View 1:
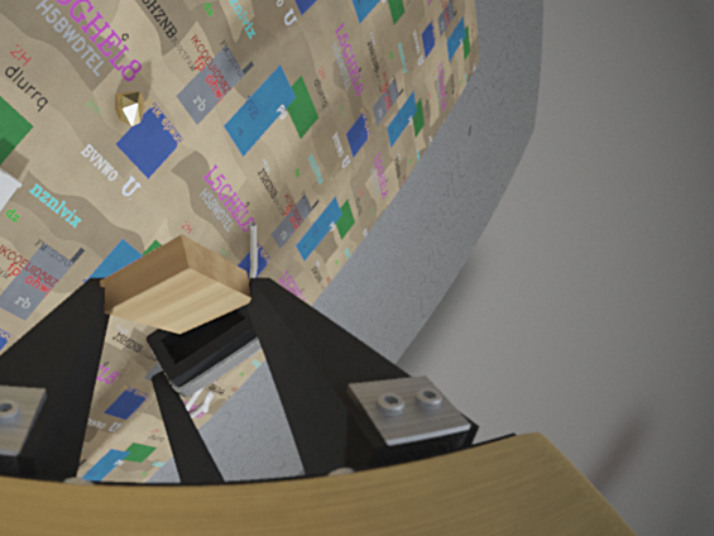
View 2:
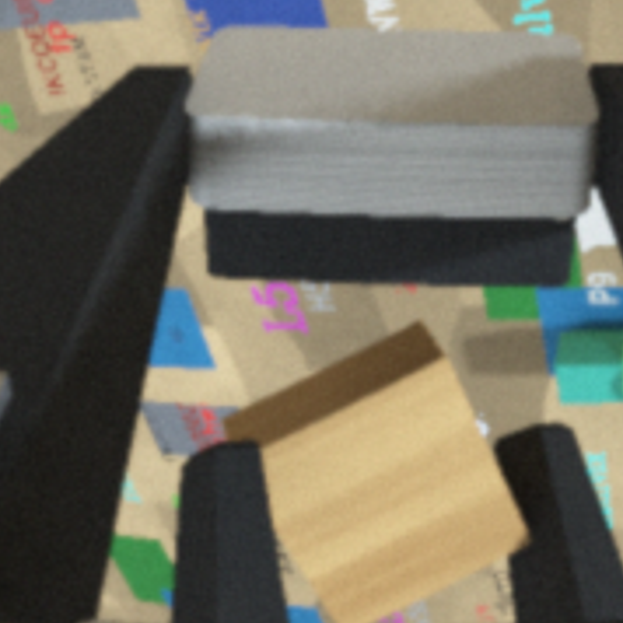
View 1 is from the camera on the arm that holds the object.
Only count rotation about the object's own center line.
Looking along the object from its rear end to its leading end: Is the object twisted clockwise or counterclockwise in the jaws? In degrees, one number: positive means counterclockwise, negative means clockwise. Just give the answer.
14
